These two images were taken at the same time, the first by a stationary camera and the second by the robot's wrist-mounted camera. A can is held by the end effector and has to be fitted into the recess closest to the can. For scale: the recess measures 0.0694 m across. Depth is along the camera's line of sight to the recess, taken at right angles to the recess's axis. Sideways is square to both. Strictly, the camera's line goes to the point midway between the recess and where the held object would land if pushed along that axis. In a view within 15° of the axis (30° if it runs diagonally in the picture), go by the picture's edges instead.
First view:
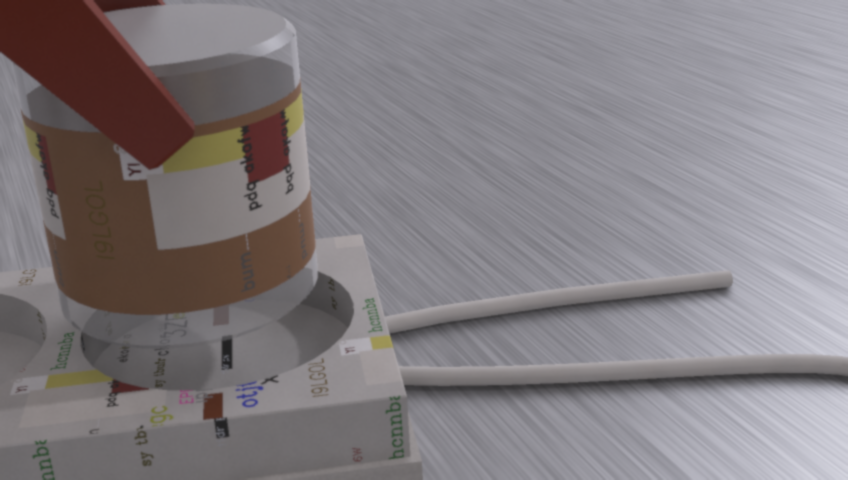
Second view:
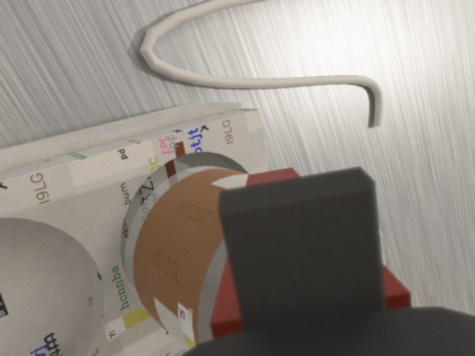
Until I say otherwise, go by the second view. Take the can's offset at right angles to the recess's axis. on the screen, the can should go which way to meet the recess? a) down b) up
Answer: b
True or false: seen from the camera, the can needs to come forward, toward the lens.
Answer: False
